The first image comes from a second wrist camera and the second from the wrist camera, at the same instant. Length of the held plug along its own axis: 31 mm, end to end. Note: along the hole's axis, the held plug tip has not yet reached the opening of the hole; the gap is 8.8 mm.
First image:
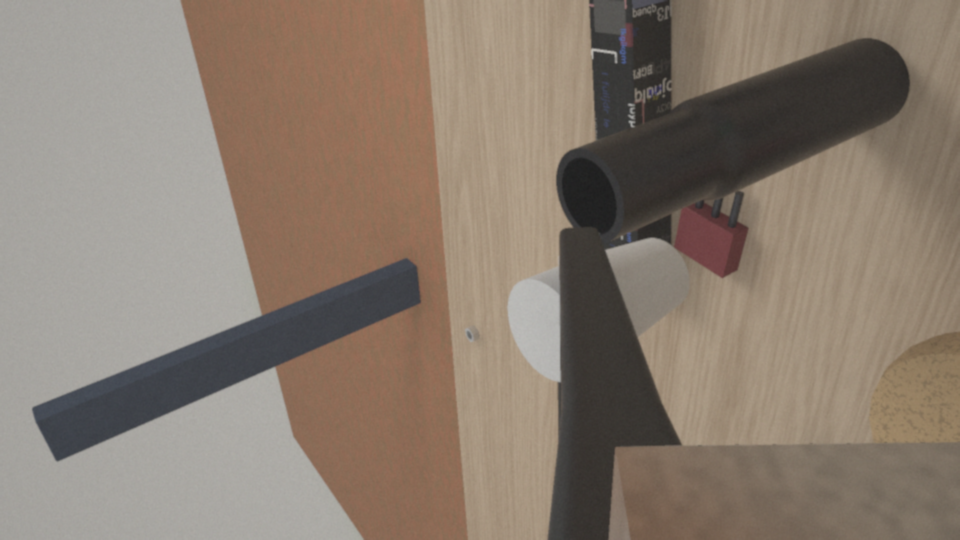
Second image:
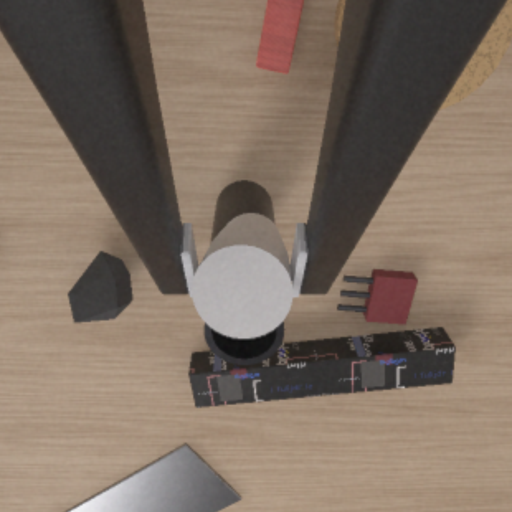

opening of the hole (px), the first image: [588, 196]
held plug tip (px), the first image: [659, 273]
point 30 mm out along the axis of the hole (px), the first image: [482, 240]
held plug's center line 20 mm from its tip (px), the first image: [588, 308]
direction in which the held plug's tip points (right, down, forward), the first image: [0.78, -0.32, 0.54]
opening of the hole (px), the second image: [244, 331]
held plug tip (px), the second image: [251, 242]
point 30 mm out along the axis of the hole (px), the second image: [244, 397]
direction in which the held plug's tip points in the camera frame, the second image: [0.07, -0.45, 0.89]
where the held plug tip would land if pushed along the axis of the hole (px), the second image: [251, 229]
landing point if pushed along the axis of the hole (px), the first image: [689, 257]
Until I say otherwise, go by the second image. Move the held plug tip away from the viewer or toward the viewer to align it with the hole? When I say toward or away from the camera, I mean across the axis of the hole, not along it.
away
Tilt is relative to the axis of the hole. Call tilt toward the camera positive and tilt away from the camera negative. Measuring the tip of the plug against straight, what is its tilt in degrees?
-4°
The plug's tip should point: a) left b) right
a
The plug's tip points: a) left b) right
b
